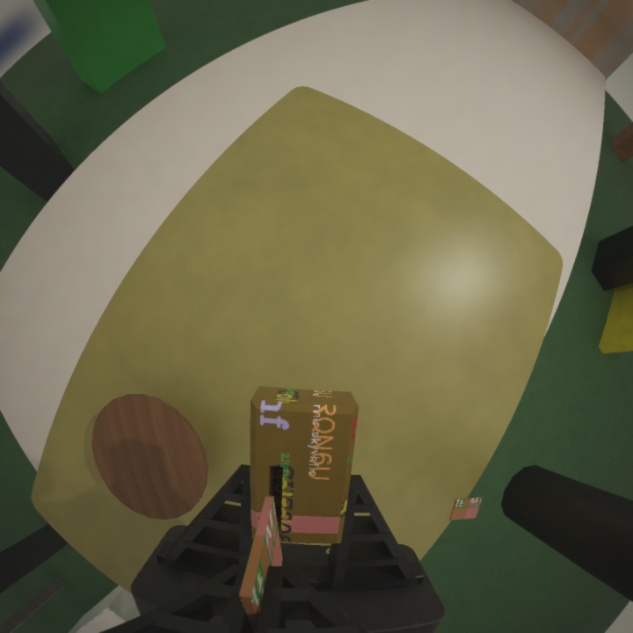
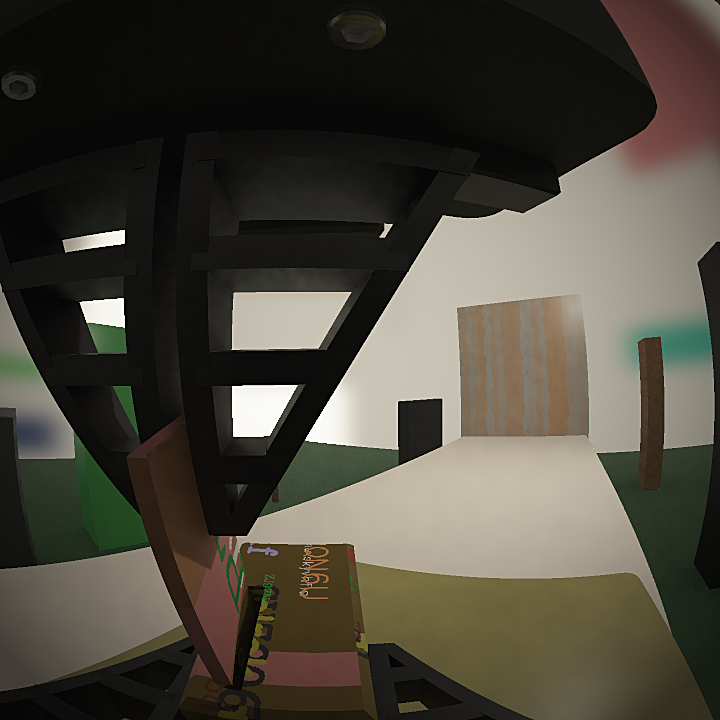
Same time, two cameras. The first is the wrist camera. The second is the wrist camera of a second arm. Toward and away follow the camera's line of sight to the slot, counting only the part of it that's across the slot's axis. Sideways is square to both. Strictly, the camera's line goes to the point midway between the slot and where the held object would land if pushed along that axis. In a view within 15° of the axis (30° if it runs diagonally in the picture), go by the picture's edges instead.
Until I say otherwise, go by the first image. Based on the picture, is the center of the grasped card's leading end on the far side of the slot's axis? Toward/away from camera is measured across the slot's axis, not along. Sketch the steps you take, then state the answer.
The first image: leading end at [274, 529], slot at [275, 503]
The second image: leading end at [232, 622], slot at [244, 631]
Let g be the gap along the axis, d the offset away from the first image's camera, and s the offset to the right in the first image
s ≈ 0.7 mm
In the first image it looks 7.4 mm out along the axis: 0.6 g + 0.8 d - 0.01 s = 7.4
In the second image it looks 1.7 mm out along the axis: 0.68 g - 0.65 d - 0.35 s = 1.7
Solving: g = 6.8 mm, d = 4.1 mm
Answer: yes
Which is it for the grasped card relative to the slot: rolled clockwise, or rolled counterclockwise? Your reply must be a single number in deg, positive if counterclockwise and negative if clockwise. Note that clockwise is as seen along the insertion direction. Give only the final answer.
+6
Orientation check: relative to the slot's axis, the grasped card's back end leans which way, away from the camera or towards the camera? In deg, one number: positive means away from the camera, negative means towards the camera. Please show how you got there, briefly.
Leading end at [274, 529]
30 mm back along its center line: [257, 619]
If it were straight, that would be at [263, 619]
The difference has a component of 1.6 px away from the camera
At about 2.22 px/mm, that's 1.6 / 2.22 = 0.7 mm
Its back end leans asin(0.7 / 30) = 1° that way, so its leading end points towards the camera
Answer: +1
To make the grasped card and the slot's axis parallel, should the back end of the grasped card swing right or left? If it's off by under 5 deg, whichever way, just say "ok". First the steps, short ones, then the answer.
Leading end at [274, 529]
30 mm back along its center line: [257, 619]
If it were straight, that would be at [263, 619]
The difference has a component of 5.1 px left
At about 5.33 px/mm, that's 5.1 / 5.33 = 1.0 mm
Its back end leans asin(1.0 / 30) = 2° that way, so its leading end points right
Answer: ok
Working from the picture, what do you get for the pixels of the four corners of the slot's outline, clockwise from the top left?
[269, 465], [283, 466], [281, 535], [268, 534]
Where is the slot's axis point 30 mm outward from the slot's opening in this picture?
[263, 583]
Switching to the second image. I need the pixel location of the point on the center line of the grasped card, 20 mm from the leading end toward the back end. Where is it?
[198, 513]
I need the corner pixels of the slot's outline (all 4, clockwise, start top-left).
[247, 585], [265, 586], [241, 690], [217, 687]
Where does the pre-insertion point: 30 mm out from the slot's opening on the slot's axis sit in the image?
[208, 476]
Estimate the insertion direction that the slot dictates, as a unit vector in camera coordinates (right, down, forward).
[0.01, 1.00, 0.05]
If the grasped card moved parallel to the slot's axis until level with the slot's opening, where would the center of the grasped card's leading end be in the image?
[241, 649]
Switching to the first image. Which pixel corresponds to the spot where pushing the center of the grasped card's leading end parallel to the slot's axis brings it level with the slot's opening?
[276, 514]
